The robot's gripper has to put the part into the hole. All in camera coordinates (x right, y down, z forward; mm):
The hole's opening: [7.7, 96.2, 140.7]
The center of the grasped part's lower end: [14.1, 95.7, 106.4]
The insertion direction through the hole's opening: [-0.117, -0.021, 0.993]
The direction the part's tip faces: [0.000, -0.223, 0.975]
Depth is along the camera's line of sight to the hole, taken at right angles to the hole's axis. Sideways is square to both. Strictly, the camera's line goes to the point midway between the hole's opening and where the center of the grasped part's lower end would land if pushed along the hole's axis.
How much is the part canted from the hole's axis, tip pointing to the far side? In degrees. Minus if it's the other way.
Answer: -10

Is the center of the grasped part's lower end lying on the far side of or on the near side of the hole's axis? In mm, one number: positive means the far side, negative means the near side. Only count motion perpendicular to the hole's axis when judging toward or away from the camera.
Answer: -1

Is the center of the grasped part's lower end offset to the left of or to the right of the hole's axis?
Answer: Right

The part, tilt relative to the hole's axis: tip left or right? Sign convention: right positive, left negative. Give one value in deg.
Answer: 9
